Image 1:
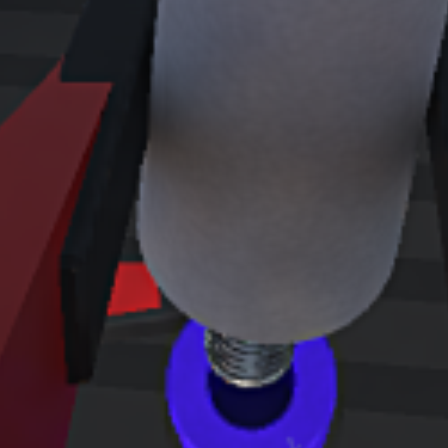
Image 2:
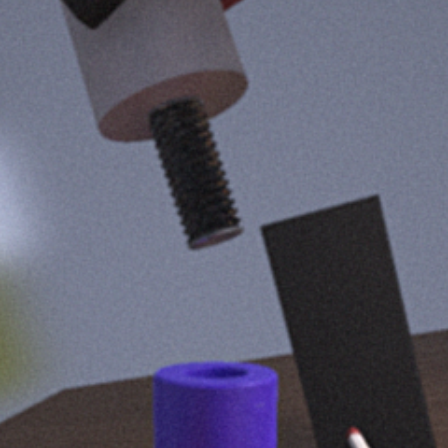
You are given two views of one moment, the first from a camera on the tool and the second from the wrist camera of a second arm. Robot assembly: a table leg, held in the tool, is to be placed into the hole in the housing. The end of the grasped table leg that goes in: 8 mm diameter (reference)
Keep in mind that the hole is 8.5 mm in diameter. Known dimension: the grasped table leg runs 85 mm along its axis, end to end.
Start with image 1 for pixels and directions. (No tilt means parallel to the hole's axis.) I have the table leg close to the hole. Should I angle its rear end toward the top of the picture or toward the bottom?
Bottom
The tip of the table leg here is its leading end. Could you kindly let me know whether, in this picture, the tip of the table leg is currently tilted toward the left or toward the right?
The tip is tilted toward the left.
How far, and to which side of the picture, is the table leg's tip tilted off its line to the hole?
5° to the left
